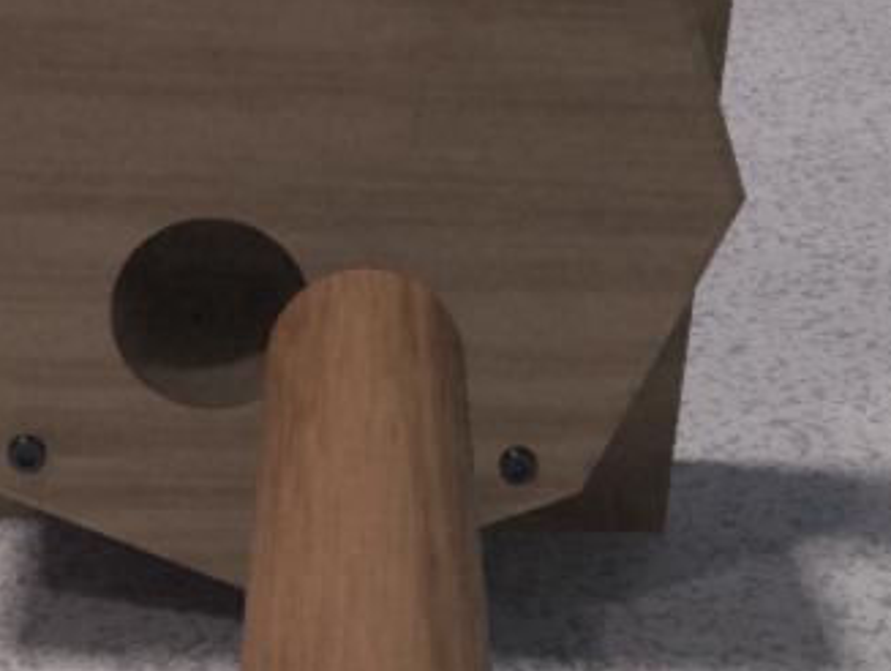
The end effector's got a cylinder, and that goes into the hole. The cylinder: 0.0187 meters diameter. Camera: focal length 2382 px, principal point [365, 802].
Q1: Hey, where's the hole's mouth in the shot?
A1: [211, 316]
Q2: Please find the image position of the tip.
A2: [365, 357]
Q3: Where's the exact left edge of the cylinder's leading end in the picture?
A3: [283, 359]
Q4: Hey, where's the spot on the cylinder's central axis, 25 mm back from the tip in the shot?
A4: [365, 472]
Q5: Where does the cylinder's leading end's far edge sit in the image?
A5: [367, 432]
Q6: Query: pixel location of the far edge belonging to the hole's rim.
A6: [218, 409]
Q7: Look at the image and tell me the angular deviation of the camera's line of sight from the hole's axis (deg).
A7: 22
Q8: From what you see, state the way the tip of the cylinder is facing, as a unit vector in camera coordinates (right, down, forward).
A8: [0.00, -0.55, 0.83]
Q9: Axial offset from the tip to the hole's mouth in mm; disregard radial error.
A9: 16.4 mm
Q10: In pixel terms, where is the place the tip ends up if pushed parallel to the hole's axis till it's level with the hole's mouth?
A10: [357, 292]
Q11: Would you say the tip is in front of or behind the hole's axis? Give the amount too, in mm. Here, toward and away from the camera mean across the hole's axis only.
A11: 1.8 mm in front
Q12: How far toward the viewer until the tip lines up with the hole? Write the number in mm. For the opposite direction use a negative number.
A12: -1.8
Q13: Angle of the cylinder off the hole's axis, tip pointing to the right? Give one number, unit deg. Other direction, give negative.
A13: 3
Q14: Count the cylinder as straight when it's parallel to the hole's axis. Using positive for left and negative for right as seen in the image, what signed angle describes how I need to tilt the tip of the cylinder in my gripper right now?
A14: 3°
